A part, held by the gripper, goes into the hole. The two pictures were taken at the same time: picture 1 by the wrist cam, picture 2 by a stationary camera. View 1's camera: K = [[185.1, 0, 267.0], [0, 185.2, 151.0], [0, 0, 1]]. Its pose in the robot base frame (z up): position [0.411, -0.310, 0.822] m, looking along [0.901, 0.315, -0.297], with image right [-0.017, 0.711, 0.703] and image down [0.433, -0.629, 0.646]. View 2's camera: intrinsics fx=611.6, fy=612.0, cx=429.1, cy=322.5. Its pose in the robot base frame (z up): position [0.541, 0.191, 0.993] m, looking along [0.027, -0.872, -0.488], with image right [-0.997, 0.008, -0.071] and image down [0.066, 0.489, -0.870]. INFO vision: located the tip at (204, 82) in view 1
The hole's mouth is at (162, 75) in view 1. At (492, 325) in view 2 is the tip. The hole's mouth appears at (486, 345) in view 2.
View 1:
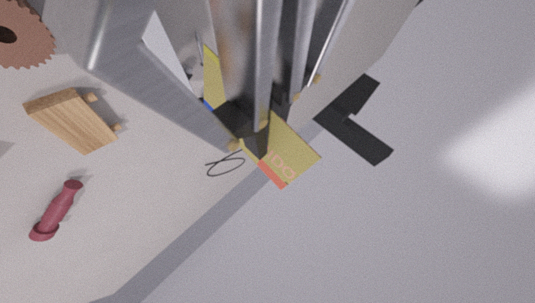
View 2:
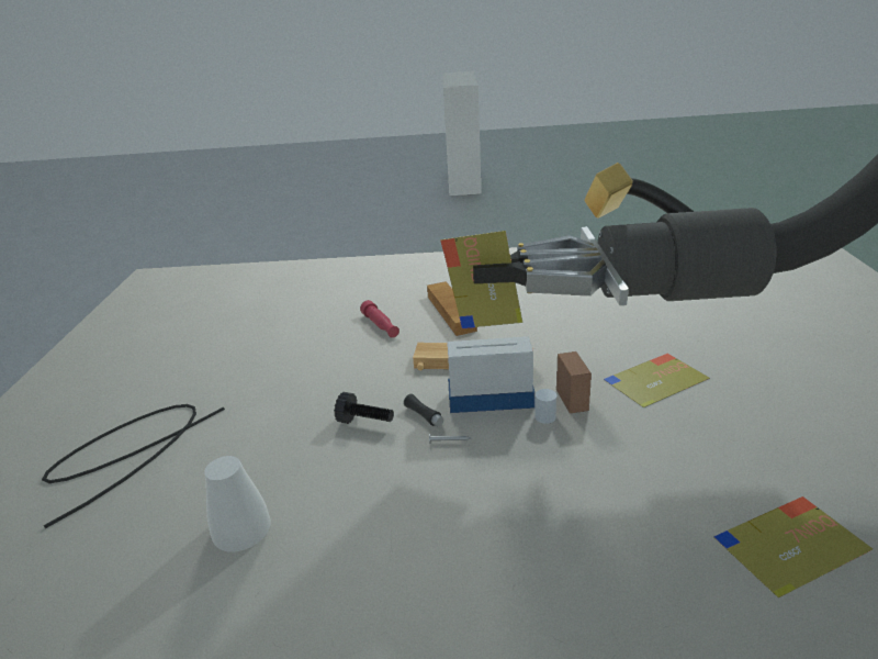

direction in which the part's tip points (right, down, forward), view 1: [-0.69, -0.71, 0.15]
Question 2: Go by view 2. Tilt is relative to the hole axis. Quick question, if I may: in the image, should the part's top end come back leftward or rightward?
It should come back 9° rightward.
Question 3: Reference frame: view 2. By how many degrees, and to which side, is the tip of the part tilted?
9° to the right
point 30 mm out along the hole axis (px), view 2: (485, 317)
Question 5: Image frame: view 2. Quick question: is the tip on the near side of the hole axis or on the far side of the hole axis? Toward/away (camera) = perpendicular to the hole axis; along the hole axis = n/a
near side
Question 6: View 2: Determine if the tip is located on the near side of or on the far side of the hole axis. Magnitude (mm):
near side, 14.7 mm
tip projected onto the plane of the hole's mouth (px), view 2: (492, 354)
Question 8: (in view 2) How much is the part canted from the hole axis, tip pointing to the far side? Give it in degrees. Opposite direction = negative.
1
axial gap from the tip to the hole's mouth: 29.6 mm
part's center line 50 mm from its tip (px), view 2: (481, 274)
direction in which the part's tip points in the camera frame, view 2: [0.23, 0.85, 0.48]
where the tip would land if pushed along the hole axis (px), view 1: (178, 59)
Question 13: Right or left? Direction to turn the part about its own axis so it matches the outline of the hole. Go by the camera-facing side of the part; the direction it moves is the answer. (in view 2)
right
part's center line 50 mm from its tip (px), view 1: (255, 135)
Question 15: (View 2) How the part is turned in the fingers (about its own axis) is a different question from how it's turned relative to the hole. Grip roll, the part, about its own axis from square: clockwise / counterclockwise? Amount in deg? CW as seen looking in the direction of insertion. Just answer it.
clockwise, 13°
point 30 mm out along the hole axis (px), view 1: (187, 99)
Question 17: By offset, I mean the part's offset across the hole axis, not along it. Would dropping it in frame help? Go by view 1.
Yes
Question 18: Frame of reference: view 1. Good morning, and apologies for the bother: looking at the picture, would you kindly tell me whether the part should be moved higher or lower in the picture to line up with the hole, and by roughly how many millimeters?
Lower, by 15.7 mm
